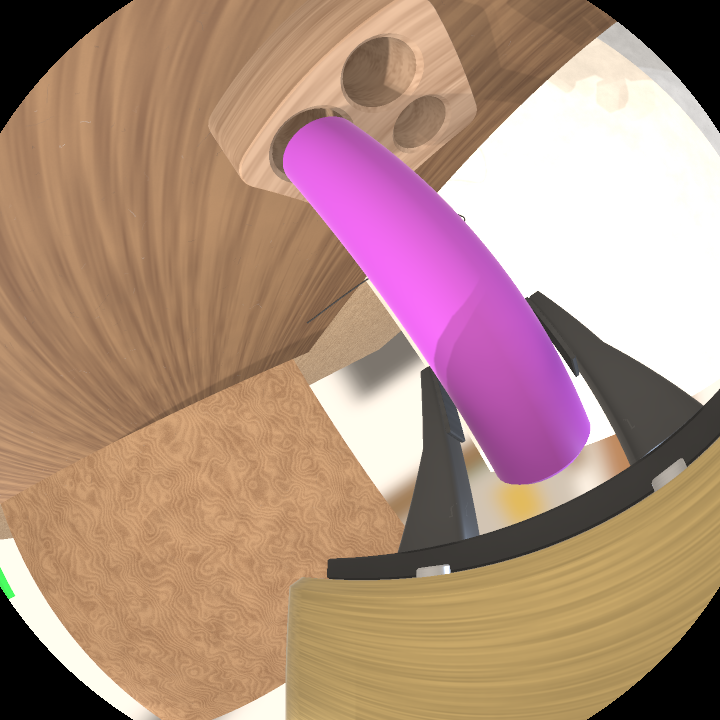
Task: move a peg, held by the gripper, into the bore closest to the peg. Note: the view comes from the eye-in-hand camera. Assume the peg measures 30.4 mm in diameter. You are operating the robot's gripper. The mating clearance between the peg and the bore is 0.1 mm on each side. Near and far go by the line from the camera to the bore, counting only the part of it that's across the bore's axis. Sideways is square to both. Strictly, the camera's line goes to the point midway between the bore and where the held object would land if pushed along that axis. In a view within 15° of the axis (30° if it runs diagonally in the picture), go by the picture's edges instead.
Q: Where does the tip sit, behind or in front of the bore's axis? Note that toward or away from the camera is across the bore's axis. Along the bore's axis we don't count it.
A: Behind

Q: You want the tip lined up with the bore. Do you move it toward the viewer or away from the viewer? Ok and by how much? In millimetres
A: Toward, 1.5 mm

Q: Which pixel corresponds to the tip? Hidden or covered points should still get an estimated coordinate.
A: [320, 150]

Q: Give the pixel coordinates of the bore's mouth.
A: [314, 146]

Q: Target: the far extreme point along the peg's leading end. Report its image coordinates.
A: [337, 166]

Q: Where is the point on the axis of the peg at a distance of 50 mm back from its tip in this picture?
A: [408, 240]

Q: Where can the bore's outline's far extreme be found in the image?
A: [334, 164]

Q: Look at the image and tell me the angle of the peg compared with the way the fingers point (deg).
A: 49°

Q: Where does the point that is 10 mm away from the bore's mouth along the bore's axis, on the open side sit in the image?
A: [327, 158]

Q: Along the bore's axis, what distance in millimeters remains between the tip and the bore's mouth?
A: 2.4 mm

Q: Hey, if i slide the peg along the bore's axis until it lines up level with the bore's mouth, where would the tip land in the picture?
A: [316, 147]

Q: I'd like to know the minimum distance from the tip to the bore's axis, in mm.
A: 1.5 mm
